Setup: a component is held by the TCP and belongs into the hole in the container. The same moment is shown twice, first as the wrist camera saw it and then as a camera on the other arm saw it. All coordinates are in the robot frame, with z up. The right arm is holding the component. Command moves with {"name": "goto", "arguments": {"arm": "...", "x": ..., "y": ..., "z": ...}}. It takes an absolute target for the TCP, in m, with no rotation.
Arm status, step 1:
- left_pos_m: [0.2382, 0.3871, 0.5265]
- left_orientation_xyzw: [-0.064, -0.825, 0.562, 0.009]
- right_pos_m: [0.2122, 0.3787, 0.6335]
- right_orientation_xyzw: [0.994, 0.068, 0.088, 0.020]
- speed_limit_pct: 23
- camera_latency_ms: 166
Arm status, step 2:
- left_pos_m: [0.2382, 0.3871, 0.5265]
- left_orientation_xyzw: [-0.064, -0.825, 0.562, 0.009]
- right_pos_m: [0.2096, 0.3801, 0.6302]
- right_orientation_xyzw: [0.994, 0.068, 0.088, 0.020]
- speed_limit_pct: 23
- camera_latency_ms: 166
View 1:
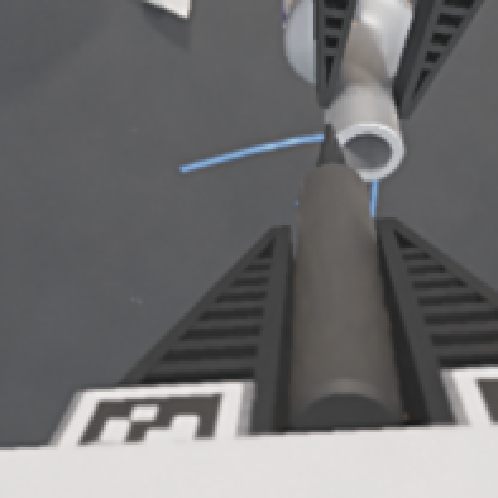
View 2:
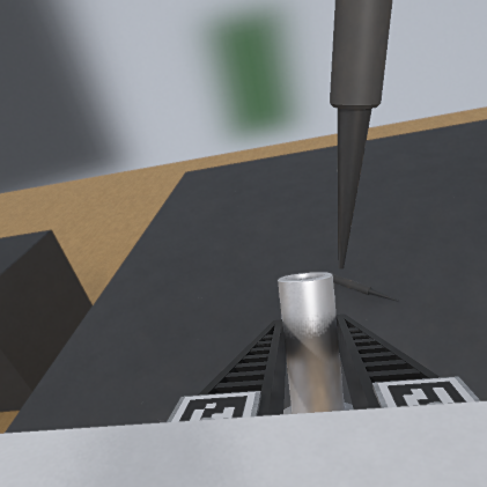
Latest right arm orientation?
[0.994, 0.068, 0.088, 0.020]

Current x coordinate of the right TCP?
0.2096
